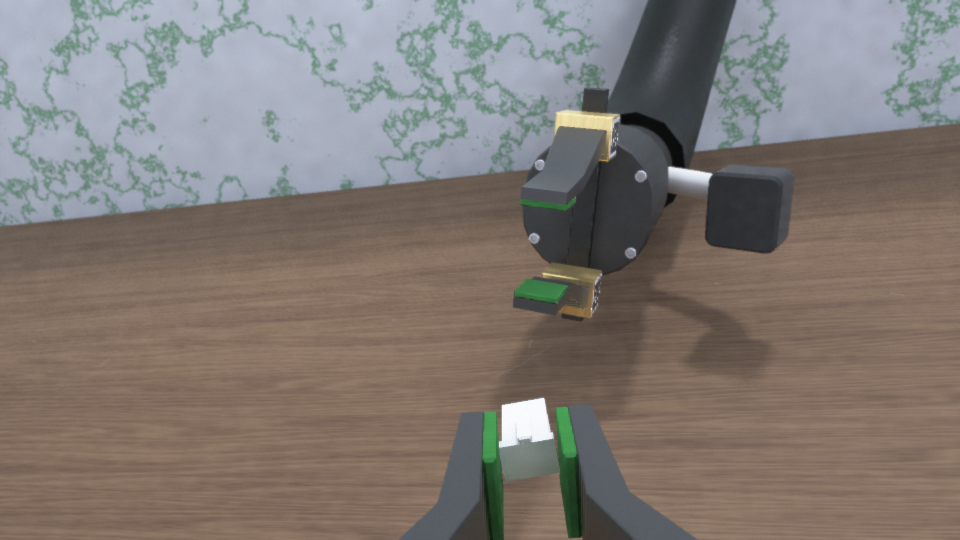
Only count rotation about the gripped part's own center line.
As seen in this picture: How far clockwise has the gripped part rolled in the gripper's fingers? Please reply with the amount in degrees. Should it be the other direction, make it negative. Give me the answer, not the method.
-7
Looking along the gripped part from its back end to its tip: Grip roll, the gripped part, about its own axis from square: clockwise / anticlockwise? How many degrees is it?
anticlockwise, 7°
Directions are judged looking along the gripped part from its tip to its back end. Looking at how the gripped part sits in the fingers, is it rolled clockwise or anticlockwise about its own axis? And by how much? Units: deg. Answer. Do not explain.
clockwise, 7°
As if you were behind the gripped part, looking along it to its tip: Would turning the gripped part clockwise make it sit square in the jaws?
yes
